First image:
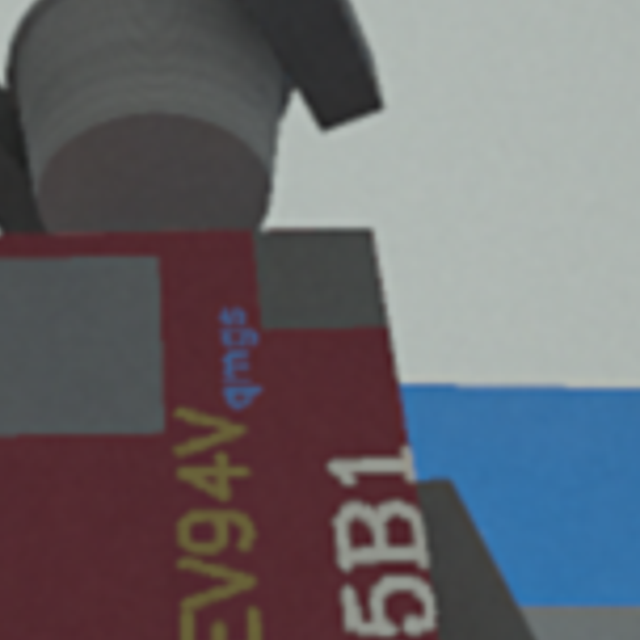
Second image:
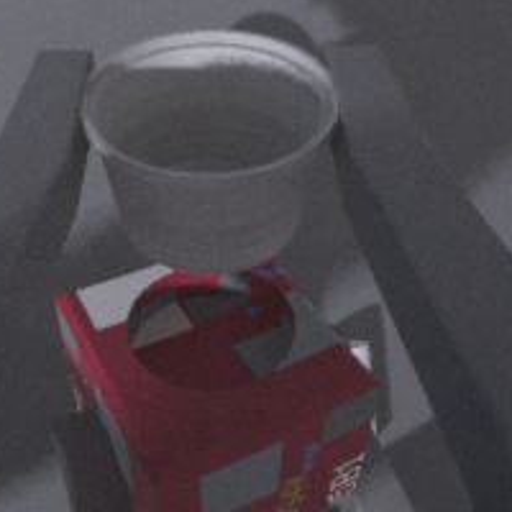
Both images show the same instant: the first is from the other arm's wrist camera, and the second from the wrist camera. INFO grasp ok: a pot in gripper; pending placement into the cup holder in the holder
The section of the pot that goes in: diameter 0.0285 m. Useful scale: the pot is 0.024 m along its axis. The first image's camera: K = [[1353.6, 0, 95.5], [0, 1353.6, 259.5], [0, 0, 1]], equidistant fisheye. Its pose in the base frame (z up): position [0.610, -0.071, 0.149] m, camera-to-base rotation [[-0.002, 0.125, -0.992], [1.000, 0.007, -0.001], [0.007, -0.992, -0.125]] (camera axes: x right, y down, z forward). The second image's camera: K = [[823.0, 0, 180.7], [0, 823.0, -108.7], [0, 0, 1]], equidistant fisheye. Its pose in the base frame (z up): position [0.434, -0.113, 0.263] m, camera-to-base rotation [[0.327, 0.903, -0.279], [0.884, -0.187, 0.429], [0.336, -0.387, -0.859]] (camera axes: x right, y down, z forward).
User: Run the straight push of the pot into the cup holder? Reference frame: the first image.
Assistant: Yes. It's lined up and straight, so guide it straight in.
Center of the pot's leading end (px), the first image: [154, 200]
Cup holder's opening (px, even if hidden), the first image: [157, 388]
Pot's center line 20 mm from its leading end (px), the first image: [150, 91]
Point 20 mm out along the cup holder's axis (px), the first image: [153, 249]
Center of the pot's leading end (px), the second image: [210, 212]
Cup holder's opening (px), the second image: [211, 324]
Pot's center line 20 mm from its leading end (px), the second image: [209, 114]
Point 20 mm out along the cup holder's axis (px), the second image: [210, 250]
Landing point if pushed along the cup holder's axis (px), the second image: [211, 321]
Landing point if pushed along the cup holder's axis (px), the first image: [160, 391]
